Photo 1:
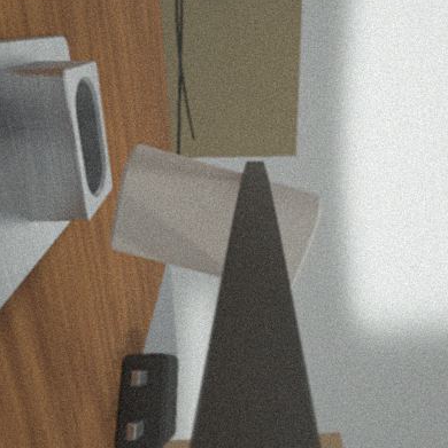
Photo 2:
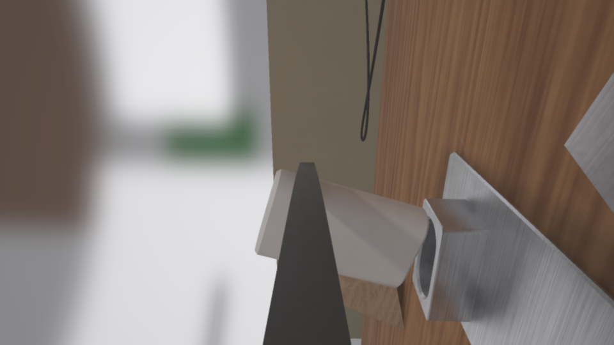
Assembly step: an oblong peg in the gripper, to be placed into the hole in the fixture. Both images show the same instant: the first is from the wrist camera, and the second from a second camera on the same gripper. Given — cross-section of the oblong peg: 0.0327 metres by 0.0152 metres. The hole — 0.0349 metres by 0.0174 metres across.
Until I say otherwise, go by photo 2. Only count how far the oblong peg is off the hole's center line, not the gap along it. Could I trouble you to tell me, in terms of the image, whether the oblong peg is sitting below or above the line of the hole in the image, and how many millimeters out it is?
Above, 3.4 mm
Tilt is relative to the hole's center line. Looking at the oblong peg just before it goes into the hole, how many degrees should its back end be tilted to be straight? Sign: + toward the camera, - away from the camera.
-12°
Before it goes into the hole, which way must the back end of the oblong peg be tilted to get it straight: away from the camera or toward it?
The back end must be tilted 12° away from the camera.
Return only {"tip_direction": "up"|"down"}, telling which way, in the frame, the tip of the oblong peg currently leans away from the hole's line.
{"tip_direction": "down"}
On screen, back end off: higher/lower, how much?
Higher, 12°
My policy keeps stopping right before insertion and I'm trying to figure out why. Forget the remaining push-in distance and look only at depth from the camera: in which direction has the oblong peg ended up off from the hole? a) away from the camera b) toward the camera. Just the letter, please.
b
